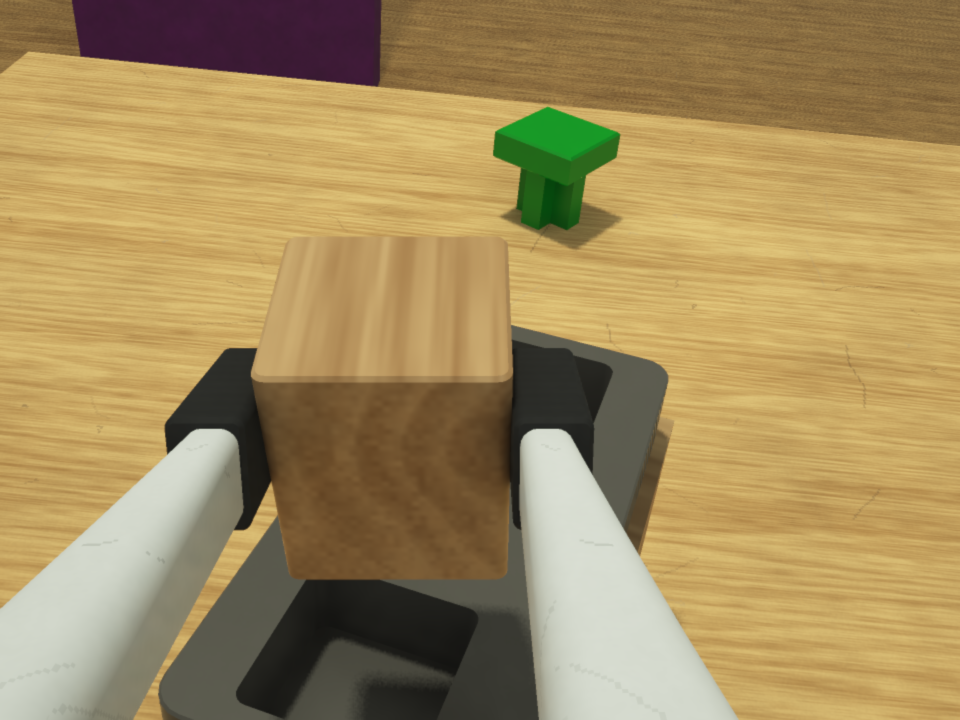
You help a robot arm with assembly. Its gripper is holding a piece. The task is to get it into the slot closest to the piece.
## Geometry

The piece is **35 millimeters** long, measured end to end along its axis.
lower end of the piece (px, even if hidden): [403, 499]
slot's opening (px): [362, 653]
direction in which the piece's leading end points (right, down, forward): [0.00, 0.77, 0.64]
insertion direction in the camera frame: [-0.08, 0.80, 0.59]
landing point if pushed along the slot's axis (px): [396, 646]
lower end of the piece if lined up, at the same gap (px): [365, 506]
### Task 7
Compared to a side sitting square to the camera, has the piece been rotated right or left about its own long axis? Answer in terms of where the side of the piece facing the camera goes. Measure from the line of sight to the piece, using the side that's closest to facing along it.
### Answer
left
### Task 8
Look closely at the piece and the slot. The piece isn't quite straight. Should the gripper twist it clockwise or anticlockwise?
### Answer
clockwise
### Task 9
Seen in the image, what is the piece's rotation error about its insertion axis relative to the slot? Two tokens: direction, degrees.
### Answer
anticlockwise 18.6
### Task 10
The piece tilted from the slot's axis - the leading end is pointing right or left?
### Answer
right
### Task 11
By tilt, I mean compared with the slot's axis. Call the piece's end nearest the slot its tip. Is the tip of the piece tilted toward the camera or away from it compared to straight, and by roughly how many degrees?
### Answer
Away from the camera, 3.1°
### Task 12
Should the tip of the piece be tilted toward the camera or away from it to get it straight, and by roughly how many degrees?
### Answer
Toward the camera, 3.1°
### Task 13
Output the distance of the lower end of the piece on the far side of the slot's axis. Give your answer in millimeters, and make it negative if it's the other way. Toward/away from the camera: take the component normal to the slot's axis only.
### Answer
1
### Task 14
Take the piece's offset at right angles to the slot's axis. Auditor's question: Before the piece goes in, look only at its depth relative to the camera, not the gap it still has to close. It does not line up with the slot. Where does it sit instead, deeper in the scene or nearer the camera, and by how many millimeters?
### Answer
Deeper in the scene, 1 mm
